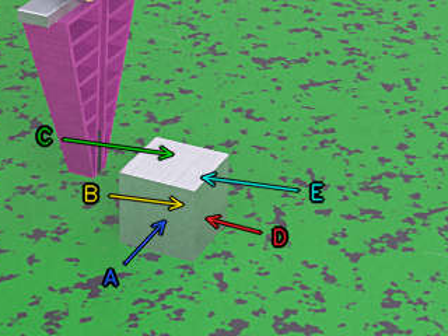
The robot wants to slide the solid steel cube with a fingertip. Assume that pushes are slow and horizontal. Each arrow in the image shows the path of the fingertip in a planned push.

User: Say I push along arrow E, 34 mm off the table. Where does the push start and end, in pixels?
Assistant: From (297, 190) to (203, 177)

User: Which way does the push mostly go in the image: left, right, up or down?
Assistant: left

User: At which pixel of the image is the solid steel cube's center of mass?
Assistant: (174, 198)

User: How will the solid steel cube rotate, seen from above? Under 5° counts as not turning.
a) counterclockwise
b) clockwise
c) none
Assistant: c
